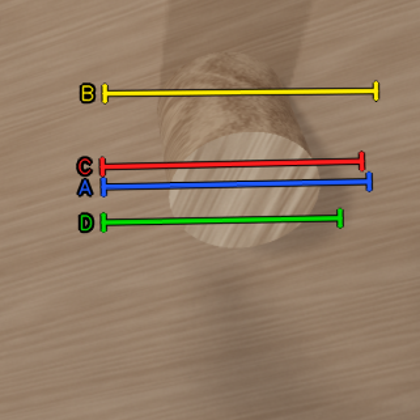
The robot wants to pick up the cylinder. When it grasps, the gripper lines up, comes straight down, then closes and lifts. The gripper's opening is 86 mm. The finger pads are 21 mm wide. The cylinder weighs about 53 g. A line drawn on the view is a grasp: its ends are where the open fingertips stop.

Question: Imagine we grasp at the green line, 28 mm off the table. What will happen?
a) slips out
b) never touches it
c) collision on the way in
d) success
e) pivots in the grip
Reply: a
